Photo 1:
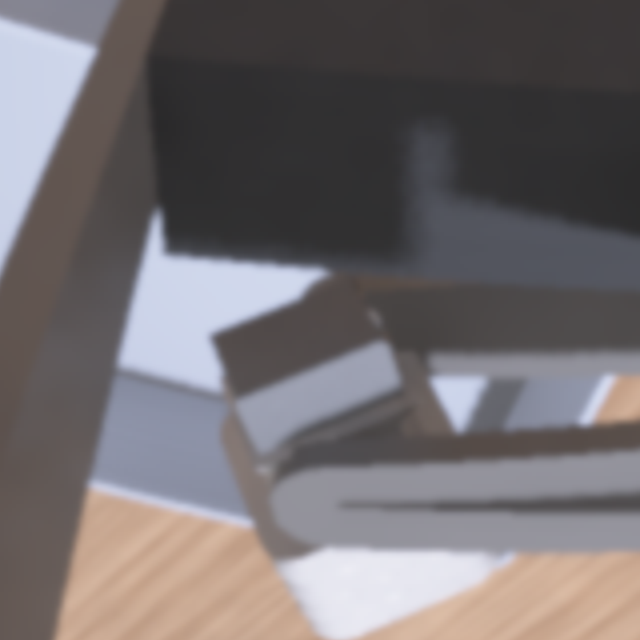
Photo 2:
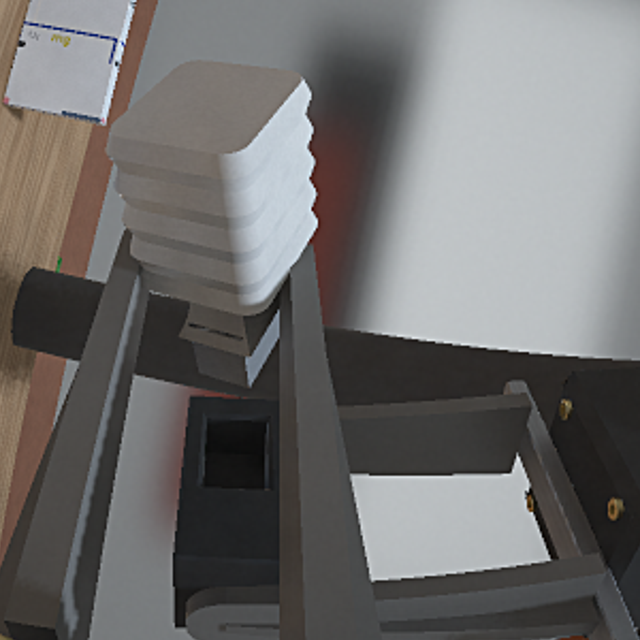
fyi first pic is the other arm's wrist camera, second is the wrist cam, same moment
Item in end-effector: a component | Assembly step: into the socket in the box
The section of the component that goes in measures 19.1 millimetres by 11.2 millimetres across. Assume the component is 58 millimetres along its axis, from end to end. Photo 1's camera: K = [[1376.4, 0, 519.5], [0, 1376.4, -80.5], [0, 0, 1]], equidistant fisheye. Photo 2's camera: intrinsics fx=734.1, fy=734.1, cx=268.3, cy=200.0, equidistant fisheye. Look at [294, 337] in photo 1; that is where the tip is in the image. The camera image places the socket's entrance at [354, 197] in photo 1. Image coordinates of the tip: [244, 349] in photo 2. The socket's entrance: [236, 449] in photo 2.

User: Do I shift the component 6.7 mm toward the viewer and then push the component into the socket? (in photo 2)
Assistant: Not yet. Tilt the component's back end 8 degrees to the right and 12 degrees away from the viewer, pivoting on its tip. Twist it 25 degrees anticlockwise, as seen from its back end. Then make that move, and push it straight in.
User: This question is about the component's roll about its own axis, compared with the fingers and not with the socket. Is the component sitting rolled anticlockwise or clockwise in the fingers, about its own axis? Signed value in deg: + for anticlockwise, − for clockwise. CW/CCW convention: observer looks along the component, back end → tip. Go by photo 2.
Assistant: -23
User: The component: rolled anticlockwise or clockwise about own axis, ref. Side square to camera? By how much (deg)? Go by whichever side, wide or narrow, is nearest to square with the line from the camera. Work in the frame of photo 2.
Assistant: clockwise, 31 degrees
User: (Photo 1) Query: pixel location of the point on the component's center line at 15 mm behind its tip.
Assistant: [322, 403]
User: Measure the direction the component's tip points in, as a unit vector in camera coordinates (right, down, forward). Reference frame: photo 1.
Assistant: [-0.11, -0.77, -0.62]
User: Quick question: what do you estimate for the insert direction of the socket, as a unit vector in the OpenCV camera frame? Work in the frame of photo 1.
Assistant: [0.09, -0.86, -0.50]
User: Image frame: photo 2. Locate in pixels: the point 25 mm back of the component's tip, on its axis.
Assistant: [231, 258]
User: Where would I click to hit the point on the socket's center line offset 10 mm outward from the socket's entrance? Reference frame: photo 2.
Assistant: [238, 415]
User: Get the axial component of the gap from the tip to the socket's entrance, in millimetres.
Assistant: 22.5 mm
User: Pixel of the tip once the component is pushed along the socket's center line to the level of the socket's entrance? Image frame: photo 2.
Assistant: [239, 429]
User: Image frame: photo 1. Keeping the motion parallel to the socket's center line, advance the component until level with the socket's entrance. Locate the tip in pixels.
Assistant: [291, 195]
